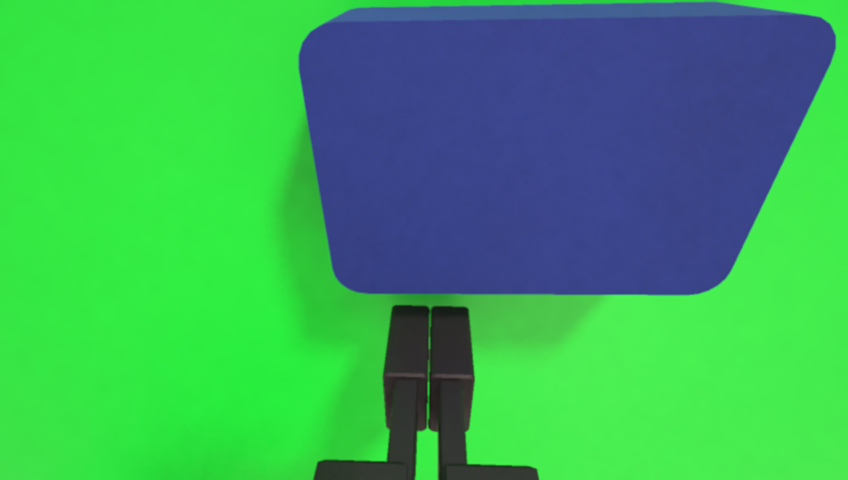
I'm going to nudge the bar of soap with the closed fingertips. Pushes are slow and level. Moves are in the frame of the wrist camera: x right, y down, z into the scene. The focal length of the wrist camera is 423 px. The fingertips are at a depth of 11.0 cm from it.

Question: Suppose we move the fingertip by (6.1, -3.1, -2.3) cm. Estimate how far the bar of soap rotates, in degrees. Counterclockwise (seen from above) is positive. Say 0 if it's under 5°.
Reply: 23
